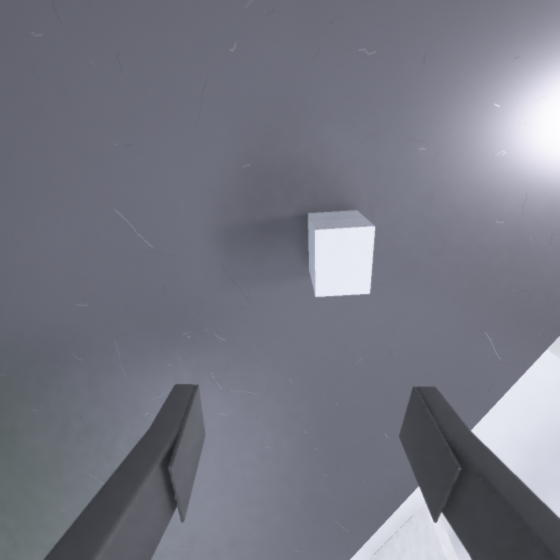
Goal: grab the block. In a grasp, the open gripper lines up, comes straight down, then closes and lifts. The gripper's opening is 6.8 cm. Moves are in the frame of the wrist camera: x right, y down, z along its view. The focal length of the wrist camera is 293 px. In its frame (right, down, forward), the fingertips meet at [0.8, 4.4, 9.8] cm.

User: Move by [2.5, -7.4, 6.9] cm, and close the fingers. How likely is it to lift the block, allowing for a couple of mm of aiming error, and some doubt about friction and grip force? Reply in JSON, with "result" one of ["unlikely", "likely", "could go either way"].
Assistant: {"result": "likely"}
